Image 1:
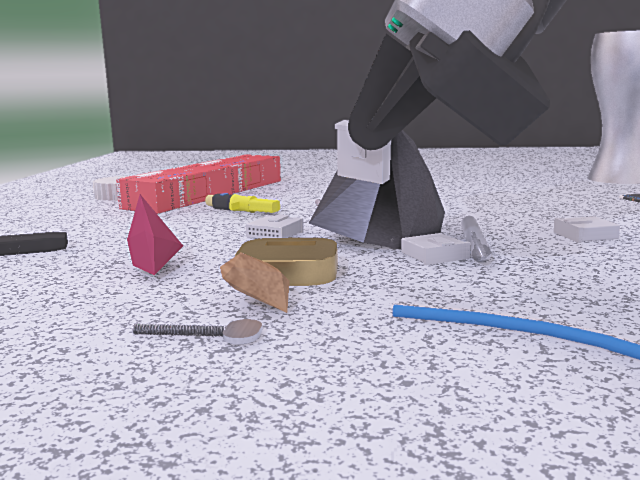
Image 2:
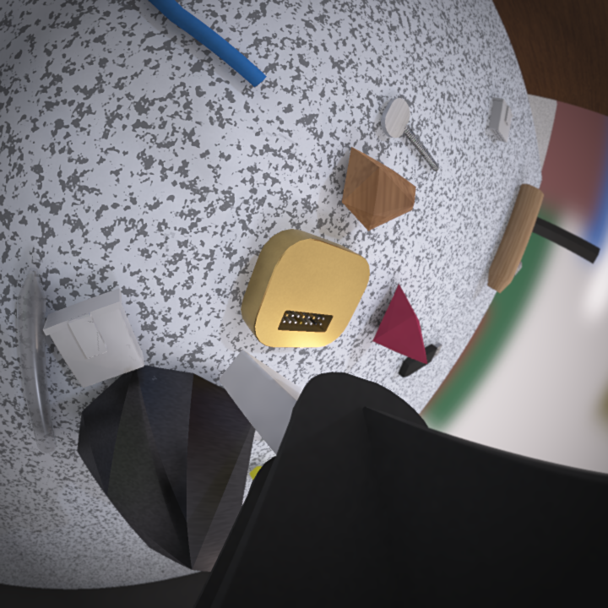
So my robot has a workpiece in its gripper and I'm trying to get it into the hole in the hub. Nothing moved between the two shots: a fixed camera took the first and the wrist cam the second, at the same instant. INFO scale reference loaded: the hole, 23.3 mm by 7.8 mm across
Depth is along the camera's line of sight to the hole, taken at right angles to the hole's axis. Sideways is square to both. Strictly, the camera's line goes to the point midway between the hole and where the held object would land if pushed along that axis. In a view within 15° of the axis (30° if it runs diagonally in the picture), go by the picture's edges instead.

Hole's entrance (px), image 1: (290, 243)
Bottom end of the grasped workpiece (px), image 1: (363, 177)
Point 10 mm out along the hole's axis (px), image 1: (290, 222)
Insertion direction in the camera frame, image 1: [0.02, 0.97, 0.25]
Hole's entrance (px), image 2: (307, 322)
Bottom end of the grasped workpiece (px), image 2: (268, 387)
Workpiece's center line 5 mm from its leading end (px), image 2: (280, 400)
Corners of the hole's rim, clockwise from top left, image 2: (285, 309), (333, 315), (325, 332), (277, 330)
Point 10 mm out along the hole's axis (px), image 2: (323, 337)
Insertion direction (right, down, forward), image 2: [-0.54, -0.48, 0.69]
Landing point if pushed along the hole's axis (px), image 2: (220, 314)
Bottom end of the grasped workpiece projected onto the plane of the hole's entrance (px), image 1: (363, 242)

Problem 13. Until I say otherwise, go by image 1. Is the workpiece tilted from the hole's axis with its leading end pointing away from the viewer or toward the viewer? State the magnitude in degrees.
Away, 11.1°

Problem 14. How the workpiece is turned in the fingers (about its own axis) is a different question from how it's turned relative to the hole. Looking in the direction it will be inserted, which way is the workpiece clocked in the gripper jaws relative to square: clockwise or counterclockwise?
Clockwise

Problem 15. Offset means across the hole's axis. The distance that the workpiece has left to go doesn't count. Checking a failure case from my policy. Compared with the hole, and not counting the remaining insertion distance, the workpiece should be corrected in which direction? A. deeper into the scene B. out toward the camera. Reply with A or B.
A

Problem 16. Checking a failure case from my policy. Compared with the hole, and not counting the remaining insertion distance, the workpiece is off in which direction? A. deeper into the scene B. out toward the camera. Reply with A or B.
B

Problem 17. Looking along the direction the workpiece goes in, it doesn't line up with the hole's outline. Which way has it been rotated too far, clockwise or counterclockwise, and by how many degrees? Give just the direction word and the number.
clockwise 29.3

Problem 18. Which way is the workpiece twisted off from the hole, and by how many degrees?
Clockwise, 29.3°

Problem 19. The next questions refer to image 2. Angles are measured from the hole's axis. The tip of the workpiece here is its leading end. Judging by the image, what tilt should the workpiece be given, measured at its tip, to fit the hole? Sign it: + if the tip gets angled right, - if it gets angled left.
8.5°

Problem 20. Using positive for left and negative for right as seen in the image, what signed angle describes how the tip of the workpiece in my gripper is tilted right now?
8.5°
